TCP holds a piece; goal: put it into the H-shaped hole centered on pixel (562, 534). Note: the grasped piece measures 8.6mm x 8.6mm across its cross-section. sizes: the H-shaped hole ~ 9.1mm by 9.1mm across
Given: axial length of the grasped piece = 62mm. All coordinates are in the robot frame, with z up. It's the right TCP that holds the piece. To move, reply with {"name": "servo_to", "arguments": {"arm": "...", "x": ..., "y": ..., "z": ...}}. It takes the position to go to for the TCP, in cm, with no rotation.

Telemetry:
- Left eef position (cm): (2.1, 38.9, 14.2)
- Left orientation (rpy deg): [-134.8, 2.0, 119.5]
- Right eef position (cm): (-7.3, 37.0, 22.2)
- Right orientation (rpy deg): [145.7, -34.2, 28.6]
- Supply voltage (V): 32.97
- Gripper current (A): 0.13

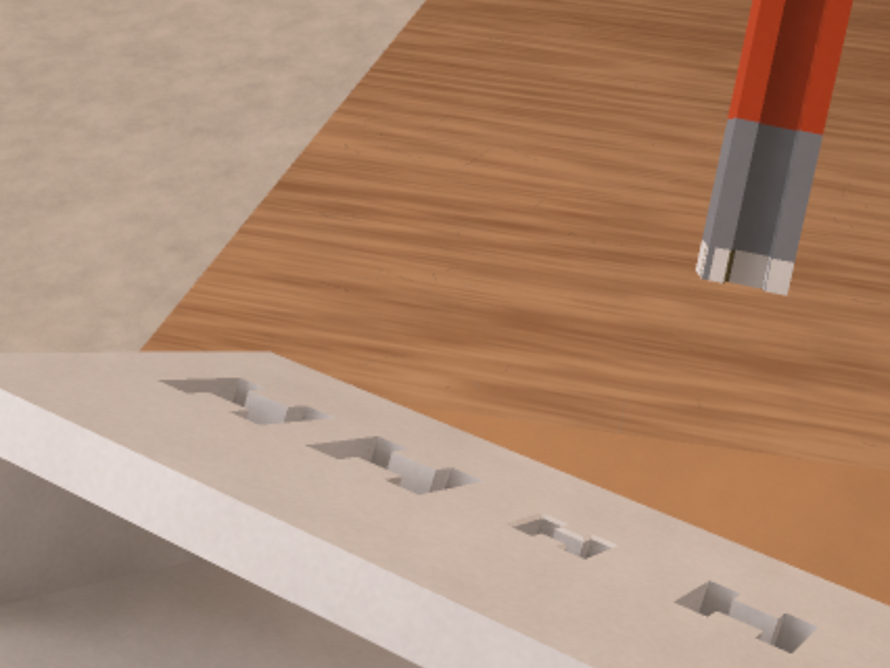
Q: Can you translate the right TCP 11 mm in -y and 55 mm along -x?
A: {"name": "servo_to", "arguments": {"arm": "right", "x": -12.8, "y": 35.9, "z": 22.2}}
